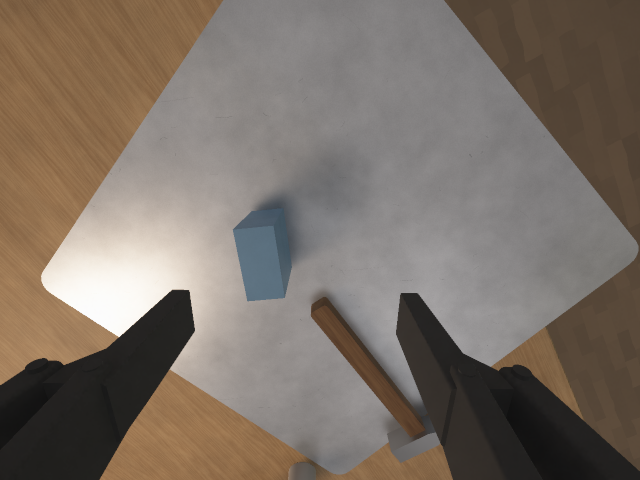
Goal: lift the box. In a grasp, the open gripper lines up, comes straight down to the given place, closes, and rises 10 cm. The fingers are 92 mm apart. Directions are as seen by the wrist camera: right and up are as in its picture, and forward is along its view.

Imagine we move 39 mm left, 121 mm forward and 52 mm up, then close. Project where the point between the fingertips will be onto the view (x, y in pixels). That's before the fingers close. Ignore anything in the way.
(261, 217)

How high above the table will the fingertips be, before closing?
25 mm

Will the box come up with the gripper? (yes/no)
yes

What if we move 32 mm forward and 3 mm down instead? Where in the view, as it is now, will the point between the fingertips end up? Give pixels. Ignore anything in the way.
(300, 303)

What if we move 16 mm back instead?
(291, 323)

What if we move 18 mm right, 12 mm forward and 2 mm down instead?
(334, 310)

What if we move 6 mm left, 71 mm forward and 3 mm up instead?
(294, 282)

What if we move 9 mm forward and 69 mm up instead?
(296, 163)

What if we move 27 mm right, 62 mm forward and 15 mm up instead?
(343, 267)

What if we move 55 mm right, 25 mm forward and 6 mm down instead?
(402, 312)

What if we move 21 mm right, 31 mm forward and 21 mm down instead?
(338, 337)
